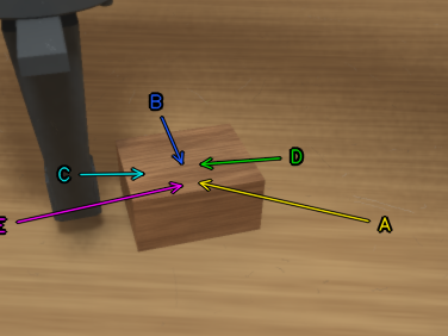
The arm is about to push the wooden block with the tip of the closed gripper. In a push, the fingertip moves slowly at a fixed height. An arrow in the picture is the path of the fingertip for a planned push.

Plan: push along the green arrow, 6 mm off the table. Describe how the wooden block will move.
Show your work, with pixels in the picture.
The push goes from (279, 158) to (201, 164).
In the picture, it goes mostly left.
The center of mass is at (186, 183). Projected to the push's height, it's at (187, 197).
The push's line passes above the center of mass.
Pushing left, above the center of mass, turns it counterclockwise.
Answer: It slides, and turns counterclockwise by about 25° (seen from above).
